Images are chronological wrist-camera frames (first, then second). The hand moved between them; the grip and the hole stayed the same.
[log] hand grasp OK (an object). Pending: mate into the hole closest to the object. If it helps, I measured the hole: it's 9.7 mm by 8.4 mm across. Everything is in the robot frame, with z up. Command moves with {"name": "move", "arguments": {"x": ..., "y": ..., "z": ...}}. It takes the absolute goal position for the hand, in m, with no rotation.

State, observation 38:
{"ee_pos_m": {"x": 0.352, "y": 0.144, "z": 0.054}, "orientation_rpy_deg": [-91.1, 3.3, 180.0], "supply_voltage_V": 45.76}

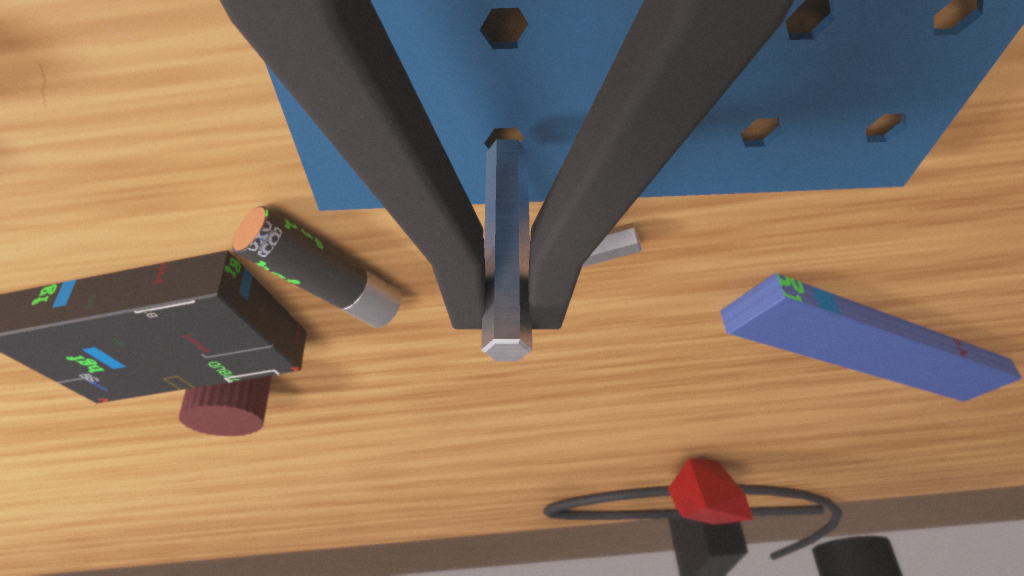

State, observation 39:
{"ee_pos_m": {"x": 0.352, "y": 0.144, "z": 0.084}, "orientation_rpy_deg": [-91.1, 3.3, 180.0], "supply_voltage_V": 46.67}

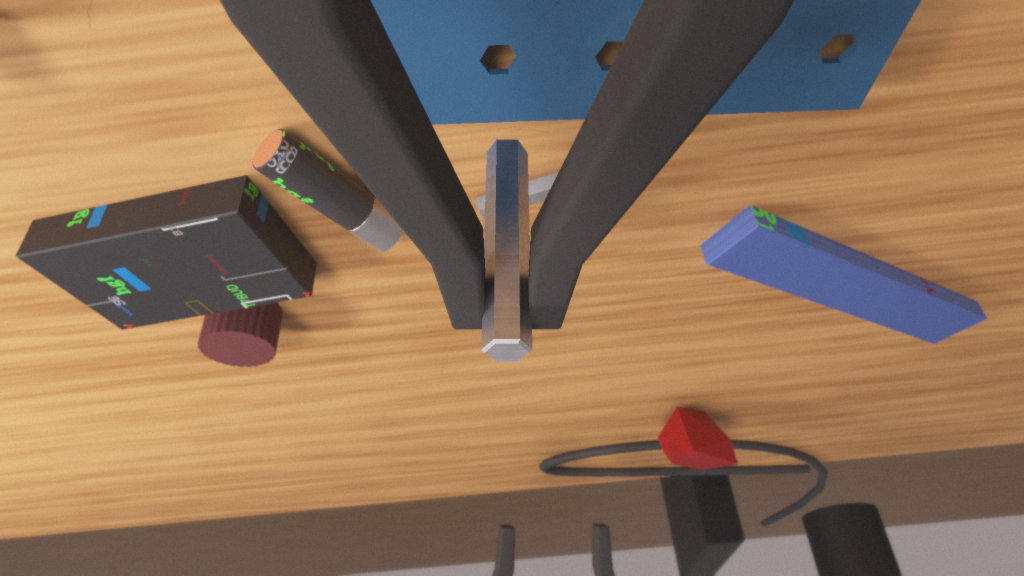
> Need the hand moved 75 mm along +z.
{"name": "move", "arguments": {"x": 0.352, "y": 0.144, "z": 0.159}}

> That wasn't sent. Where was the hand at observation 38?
{"x": 0.352, "y": 0.144, "z": 0.054}

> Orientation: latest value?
[-91.1, 3.3, 180.0]
